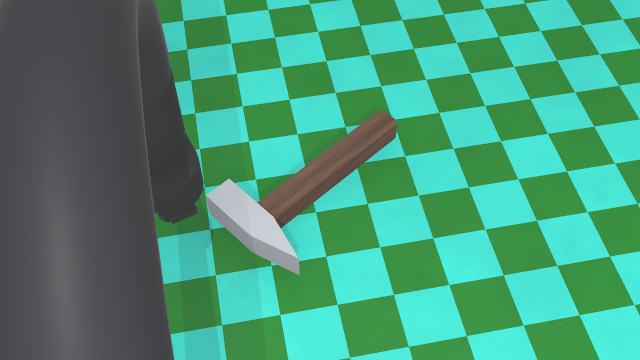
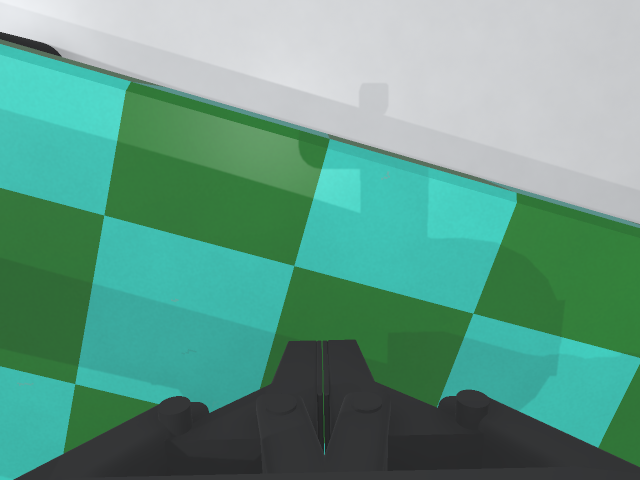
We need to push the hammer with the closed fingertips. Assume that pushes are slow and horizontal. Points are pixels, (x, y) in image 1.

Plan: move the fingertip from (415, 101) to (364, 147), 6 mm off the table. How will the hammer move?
It slides along with almost no turn.
